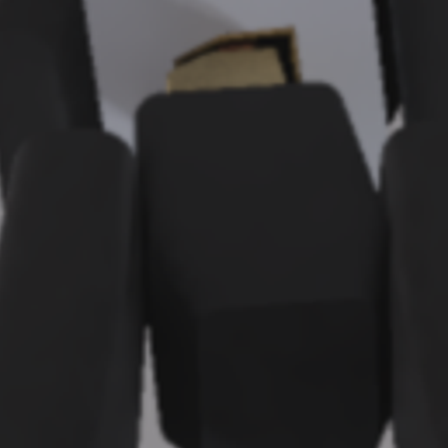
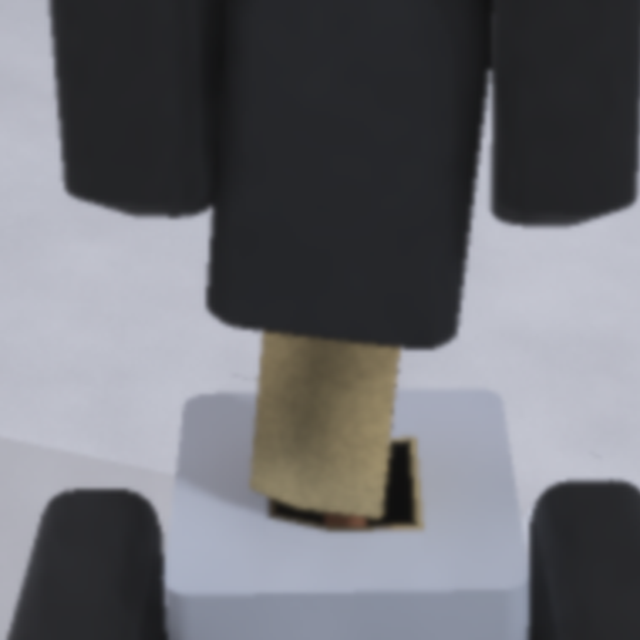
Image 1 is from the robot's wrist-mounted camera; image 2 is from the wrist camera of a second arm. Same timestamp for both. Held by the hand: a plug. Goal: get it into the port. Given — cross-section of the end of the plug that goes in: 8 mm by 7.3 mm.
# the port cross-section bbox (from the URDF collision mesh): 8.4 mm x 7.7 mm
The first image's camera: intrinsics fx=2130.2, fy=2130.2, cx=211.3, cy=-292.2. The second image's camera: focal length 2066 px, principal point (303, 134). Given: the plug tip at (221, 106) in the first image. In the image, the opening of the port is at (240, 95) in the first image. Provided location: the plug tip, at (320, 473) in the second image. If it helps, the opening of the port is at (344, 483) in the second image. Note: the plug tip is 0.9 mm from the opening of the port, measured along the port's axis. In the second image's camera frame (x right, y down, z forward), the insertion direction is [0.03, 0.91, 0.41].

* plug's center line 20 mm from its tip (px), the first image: (255, 249)
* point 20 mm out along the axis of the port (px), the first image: (242, 245)
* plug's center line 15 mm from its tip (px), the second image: (343, 231)
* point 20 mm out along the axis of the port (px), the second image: (337, 159)
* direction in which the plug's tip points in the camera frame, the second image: [-0.08, 0.91, 0.40]
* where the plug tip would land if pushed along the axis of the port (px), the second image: (320, 486)
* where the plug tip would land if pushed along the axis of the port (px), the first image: (221, 100)

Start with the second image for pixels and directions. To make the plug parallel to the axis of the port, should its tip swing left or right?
right

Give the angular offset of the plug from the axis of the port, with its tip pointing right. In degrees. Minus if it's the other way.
-6

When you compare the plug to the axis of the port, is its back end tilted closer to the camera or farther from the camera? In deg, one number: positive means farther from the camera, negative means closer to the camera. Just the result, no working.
1

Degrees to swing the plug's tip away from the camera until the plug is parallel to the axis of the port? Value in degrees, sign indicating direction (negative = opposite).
1

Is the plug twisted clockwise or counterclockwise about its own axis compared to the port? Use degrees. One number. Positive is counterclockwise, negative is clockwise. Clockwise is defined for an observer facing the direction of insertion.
-6

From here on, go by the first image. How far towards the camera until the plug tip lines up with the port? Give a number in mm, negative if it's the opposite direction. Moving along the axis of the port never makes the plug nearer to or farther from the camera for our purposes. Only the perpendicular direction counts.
0
